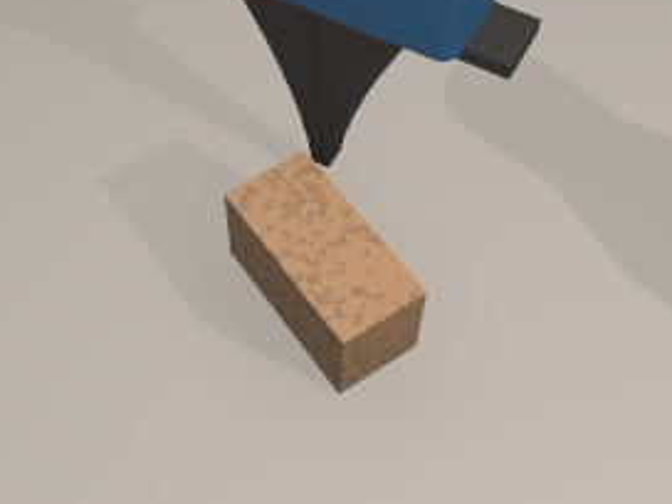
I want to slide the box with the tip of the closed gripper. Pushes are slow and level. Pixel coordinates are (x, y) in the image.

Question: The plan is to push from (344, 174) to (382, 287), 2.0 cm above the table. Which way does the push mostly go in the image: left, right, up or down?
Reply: down

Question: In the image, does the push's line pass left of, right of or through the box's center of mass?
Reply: Right of it

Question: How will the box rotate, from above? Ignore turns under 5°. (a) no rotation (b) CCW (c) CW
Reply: c
